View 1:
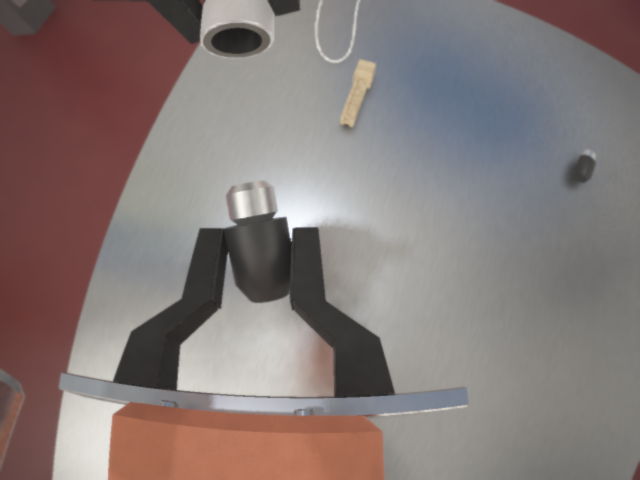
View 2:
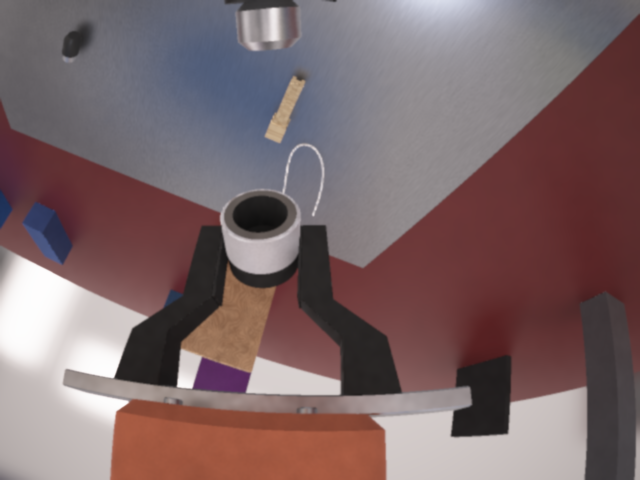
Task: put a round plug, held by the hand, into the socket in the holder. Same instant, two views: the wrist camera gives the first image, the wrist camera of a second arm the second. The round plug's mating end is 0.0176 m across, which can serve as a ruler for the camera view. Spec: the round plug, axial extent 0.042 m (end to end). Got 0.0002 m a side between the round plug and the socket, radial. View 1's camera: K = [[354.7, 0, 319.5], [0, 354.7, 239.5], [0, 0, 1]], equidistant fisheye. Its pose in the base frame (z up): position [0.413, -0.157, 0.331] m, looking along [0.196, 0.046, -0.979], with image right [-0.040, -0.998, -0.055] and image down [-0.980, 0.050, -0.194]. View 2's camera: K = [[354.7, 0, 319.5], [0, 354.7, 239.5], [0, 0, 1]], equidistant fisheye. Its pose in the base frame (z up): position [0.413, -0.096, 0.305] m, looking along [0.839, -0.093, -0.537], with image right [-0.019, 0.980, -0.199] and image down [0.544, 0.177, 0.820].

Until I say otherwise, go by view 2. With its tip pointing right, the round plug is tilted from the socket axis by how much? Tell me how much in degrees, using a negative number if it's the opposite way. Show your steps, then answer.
Tip at (270, 47)
10 mm back along its center line: (268, 13)
If it were straight, that would be at (270, 13)
The difference has a component of 2.3 px left
At about 3.7 px/mm, that's 2.3 / 3.7 = 0.6 mm
Its back end leans asin(0.6 / 10) = 3° that way, so its tip points right
=> +3
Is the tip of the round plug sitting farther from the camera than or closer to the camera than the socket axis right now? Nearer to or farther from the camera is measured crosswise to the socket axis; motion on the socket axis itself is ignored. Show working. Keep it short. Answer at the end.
View 2: tip at (270, 47), socket at (260, 213)
View 1: tip at (248, 183), socket at (236, 41)
Let g be the gap along the axis, d the offset away from view 2's camera, and s the offset to the right in view 2
s ≈ 4.8 mm
In view 2 it looks 46.4 mm out along the axis: 0.75 g + 0.66 d - 0.02 s = 46.4
In view 1 it looks 4.6 mm across the axis (right is positive): 0.58 d - 0.82 s = 4.6
Solving: g = 49.0 mm, d = 14.7 mm
=> farther
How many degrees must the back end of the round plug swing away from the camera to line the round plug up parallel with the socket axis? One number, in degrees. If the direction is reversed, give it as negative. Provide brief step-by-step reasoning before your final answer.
If it were straight, the round plug would be seen about 75° from end-on
It's seen about 84° from end-on
Its back end leans 84 - 75 = 9° farther from the camera, so its tip points closer to the camera
=> -9
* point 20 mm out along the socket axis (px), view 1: (235, 91)
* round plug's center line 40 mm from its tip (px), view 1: (268, 292)
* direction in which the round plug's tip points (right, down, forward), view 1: [-0.17, -0.98, -0.13]
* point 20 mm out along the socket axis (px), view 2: (256, 161)
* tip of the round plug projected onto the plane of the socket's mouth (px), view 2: (272, 184)
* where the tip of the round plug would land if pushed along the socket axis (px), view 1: (247, 61)
